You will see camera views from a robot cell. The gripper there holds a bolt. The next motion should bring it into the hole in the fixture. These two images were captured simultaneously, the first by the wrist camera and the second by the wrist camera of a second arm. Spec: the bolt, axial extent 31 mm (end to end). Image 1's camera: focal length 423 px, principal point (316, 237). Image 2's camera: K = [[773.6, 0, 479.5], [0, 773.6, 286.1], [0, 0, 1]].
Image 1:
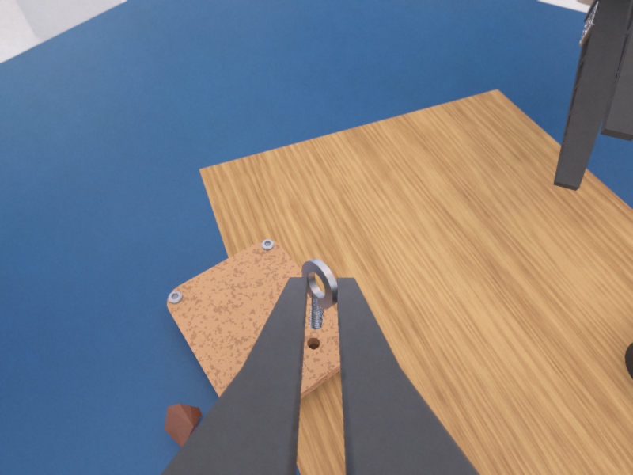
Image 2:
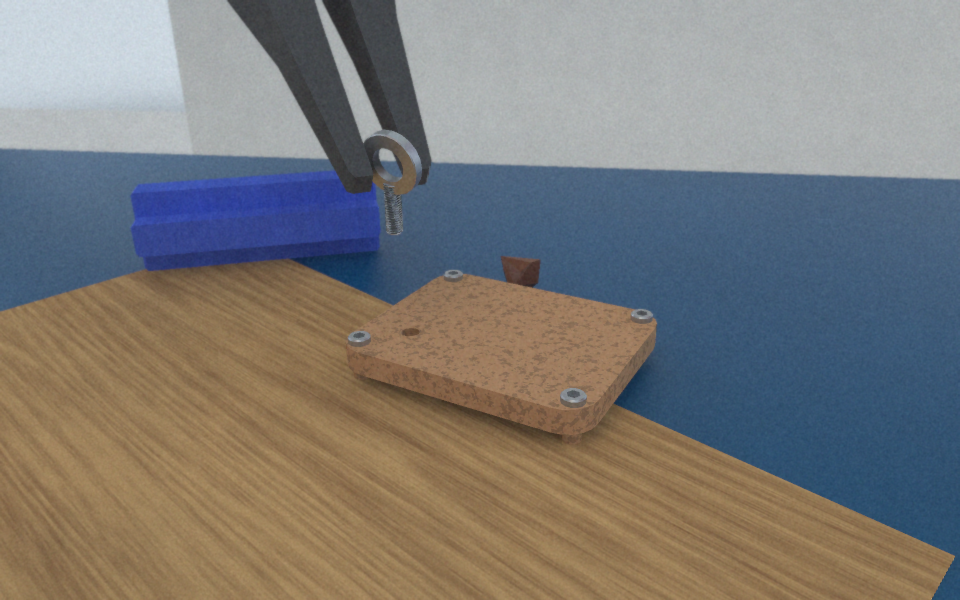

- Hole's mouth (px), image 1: (313, 343)
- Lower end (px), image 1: (315, 325)
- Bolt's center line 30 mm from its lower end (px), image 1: (321, 266)
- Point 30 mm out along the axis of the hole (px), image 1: (312, 312)
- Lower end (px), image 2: (394, 230)
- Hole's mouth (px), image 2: (410, 331)
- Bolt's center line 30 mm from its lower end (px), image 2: (389, 136)
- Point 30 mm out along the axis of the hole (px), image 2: (404, 236)
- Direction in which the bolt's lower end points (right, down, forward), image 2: [-0.03, 0.77, 0.64]
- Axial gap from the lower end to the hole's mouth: 30 mm
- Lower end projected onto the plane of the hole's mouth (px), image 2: (400, 324)
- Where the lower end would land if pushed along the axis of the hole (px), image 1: (316, 355)

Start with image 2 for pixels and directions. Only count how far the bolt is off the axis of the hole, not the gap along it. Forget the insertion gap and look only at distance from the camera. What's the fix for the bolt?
Move it toward the camera.

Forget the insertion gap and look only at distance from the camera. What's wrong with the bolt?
Too far from the camera.

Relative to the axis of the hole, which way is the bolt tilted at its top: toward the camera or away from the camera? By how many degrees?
Toward, 16°

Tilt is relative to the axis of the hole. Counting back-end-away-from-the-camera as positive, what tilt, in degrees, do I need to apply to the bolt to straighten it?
16 degrees
